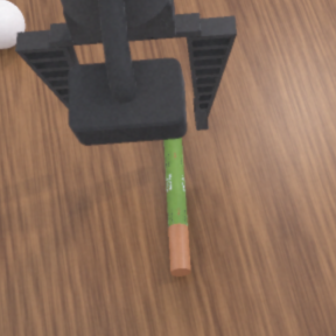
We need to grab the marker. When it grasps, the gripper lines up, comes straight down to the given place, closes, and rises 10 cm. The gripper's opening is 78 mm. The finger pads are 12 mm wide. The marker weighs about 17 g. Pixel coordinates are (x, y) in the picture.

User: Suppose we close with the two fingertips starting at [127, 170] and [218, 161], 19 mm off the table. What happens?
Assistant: The fingers miss it, and close on air.
